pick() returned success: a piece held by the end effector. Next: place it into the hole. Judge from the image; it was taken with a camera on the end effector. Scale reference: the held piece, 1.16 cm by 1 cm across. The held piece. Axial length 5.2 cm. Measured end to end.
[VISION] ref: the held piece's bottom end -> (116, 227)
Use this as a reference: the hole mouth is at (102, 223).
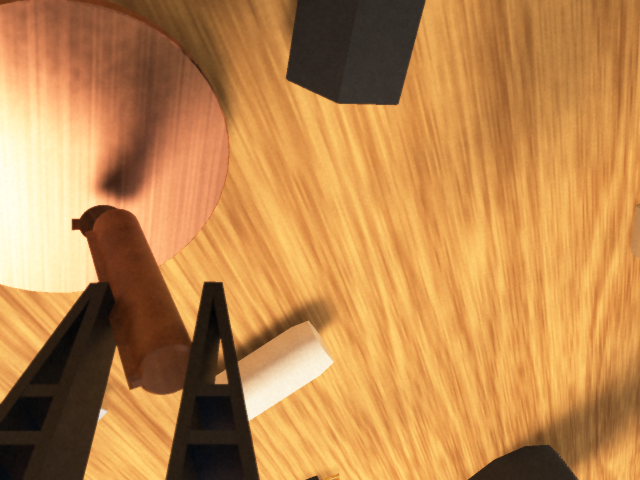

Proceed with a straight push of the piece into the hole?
Not yet. Swing the piece's tail end 4° to the left and 7° further from the camera, pivoting on its tip. Roll it 15° clockwise, as seen from its tail end. Shift the piece 3 mm to the left and 4 mm further from the camera. Then guide it straight in.
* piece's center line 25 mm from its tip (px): (137, 285)
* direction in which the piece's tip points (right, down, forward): [-0.41, -0.46, 0.78]
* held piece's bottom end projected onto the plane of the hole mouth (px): (111, 206)
